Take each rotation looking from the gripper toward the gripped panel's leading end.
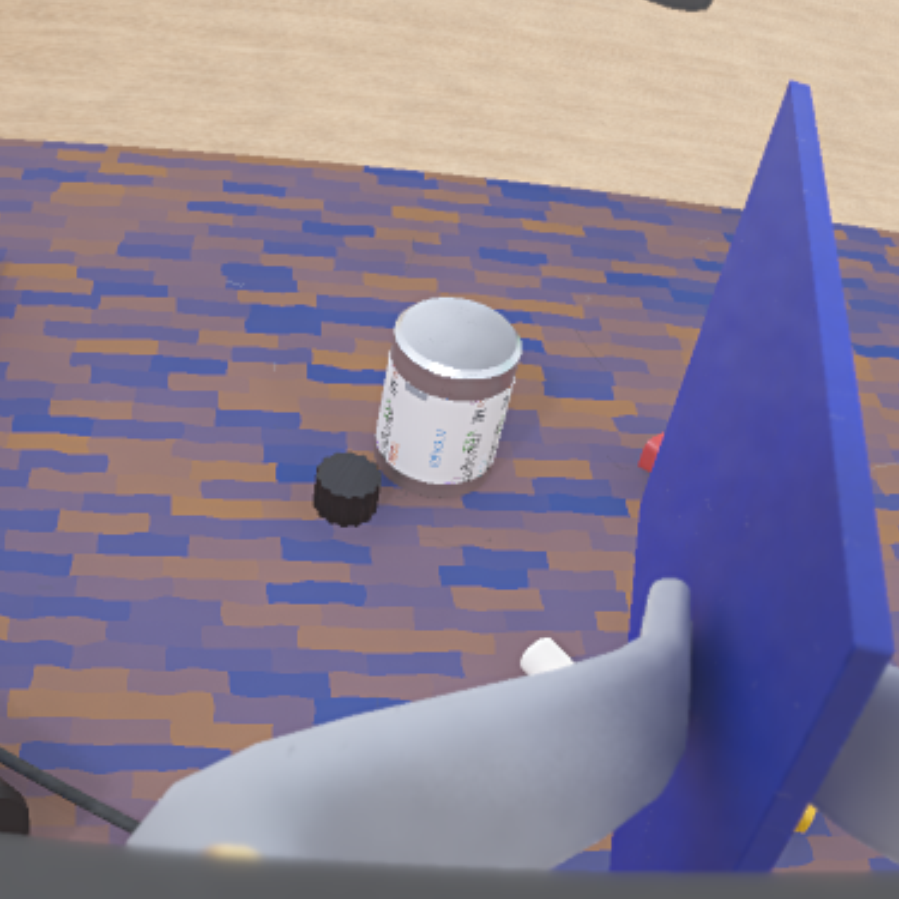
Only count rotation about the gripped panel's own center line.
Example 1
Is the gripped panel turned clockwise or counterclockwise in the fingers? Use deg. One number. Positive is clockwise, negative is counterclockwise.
18
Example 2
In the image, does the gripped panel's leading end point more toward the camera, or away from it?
away
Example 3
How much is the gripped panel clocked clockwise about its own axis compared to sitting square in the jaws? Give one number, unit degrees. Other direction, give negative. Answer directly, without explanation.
18
